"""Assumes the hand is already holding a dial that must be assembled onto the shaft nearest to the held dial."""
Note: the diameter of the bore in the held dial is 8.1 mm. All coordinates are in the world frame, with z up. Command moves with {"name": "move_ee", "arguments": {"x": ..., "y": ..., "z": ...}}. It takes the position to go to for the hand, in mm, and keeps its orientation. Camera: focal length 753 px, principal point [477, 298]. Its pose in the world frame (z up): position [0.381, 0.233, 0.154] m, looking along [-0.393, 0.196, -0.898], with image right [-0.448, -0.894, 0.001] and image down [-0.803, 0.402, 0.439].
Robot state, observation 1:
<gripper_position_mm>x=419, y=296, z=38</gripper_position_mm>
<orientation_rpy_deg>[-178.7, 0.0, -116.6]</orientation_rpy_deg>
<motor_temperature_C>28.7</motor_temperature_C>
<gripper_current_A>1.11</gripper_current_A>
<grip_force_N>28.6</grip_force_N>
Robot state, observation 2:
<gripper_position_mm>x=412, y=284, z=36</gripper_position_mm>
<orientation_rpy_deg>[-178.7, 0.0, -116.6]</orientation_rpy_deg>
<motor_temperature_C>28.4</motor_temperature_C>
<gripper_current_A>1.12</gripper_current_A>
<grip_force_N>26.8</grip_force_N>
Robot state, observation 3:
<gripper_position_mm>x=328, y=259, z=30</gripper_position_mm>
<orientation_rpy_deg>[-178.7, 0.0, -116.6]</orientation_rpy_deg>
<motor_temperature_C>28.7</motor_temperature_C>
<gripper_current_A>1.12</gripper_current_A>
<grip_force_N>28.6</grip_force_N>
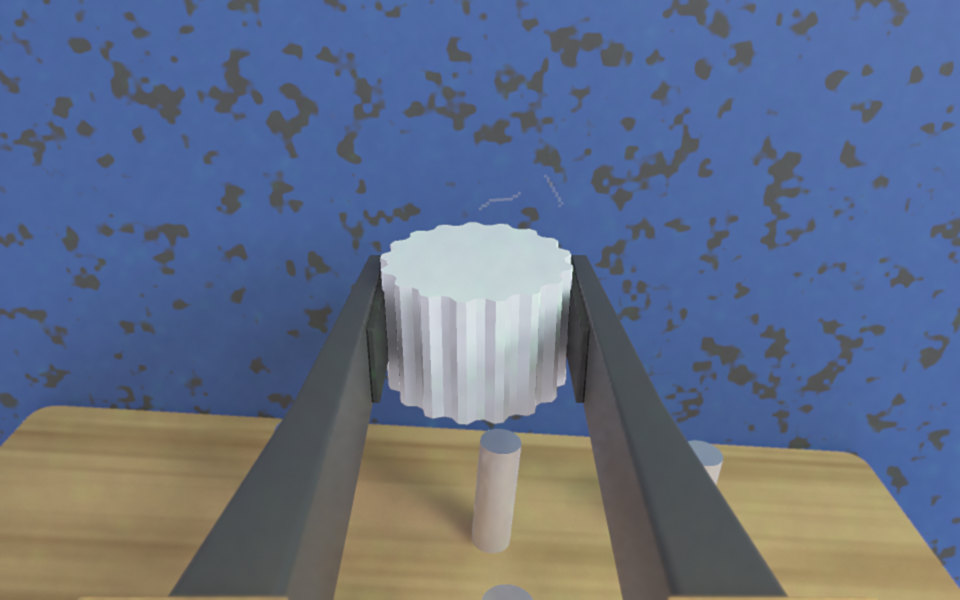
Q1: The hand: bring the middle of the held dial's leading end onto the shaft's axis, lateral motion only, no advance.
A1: {"name": "move_ee", "arguments": {"x": 325, "y": 254, "z": 28}}

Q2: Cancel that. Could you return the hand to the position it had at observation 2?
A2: {"name": "move_ee", "arguments": {"x": 412, "y": 284, "z": 36}}
